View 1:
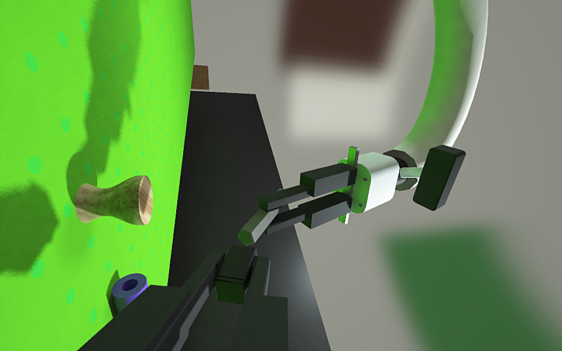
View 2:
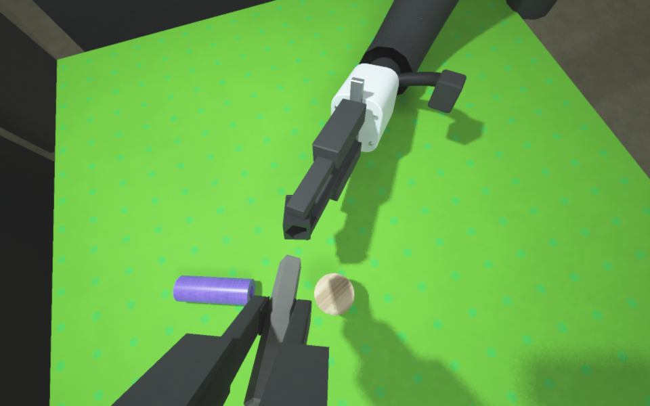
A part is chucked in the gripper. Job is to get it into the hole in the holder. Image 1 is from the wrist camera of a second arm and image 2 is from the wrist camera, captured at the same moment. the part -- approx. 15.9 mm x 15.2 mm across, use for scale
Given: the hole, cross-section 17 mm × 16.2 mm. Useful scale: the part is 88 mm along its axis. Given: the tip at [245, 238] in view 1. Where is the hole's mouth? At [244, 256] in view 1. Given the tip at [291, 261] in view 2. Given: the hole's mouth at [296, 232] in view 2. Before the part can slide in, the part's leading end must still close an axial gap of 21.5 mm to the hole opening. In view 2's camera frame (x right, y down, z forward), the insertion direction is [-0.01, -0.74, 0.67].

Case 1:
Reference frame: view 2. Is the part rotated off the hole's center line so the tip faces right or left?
Right
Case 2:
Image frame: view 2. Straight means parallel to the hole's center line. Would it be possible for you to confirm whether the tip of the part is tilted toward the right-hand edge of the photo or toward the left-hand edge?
It is tilted toward the right-hand edge.
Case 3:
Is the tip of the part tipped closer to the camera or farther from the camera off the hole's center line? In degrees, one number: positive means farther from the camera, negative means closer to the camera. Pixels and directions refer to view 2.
12.1
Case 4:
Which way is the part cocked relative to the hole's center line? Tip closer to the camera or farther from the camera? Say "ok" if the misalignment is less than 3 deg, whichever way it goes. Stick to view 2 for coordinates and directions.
Farther
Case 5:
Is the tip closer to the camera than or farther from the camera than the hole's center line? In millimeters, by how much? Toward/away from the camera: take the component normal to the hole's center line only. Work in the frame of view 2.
6 mm farther
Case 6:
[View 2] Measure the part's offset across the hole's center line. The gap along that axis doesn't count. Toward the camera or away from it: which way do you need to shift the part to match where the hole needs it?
Toward
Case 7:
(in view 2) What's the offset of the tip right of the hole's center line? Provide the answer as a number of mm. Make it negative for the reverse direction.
-2
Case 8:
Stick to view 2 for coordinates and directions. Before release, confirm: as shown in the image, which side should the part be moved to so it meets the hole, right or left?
Right
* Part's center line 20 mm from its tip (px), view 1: [256, 225]
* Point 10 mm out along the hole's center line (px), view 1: [248, 246]
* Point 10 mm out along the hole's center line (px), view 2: [296, 243]
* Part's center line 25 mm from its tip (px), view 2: [285, 290]
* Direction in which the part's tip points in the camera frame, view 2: [0.07, -0.57, 0.82]
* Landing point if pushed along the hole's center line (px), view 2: [293, 236]
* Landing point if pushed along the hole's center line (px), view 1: [237, 258]
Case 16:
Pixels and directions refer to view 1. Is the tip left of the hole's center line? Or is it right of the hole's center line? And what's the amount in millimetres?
4 mm left
